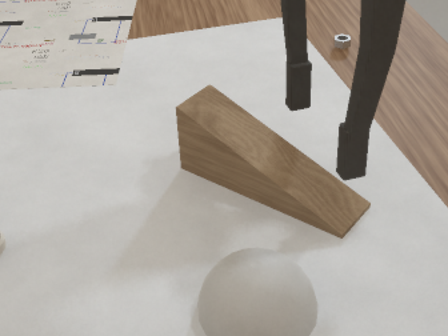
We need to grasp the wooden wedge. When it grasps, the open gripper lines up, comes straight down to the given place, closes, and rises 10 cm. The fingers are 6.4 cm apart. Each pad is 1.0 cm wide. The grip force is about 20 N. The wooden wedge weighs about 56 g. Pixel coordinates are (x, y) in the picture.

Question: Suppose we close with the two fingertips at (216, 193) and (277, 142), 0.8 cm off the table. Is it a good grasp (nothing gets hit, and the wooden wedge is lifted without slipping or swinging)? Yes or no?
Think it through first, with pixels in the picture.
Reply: Way in: clear.
The fingers overlap it by 2.5 cm from their tips.
Width at the pads: 3.2 cm
Once gripped, the pads press on it head-on.
Weight: about 56 g
Center of mass: (247, 156), 0.0 cm horizontally from the middle of where it's gripped
The pads can hold that.
Answer: Yes
